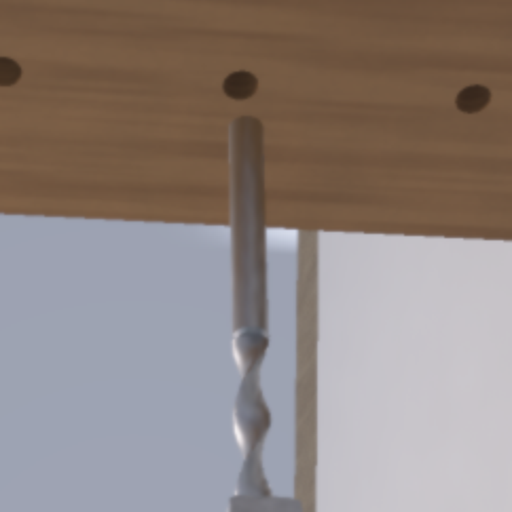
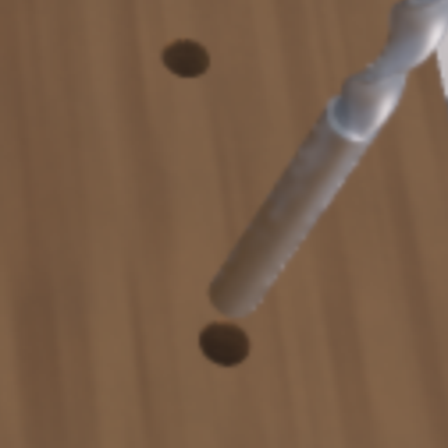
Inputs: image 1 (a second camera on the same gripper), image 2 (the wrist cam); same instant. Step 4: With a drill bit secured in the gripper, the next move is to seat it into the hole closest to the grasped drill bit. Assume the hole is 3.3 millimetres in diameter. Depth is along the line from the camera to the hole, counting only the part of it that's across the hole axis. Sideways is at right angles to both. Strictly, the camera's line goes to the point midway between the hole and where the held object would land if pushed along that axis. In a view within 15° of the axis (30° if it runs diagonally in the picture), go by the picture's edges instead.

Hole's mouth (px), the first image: (240, 85)
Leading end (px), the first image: (245, 125)
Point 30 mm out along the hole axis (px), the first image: (254, 336)
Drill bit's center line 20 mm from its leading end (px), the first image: (249, 310)
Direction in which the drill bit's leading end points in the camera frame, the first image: [0.01, -0.90, 0.44]
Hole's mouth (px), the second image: (224, 343)
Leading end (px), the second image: (231, 298)
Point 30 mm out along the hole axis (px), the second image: (331, 104)
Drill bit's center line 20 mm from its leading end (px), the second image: (337, 141)
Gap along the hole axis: 6.1 mm
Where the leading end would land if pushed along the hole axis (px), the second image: (212, 341)
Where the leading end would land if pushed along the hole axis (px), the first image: (243, 78)
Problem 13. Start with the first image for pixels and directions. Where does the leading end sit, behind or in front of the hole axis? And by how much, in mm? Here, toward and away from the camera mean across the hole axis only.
0.7 mm in front
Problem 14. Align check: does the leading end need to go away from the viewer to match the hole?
Yes
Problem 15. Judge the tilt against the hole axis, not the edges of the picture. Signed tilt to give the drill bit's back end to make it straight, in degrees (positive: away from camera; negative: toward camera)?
-5°
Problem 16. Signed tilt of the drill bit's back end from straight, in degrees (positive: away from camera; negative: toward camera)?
+5°
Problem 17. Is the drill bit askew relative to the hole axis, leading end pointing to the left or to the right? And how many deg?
1 degree right
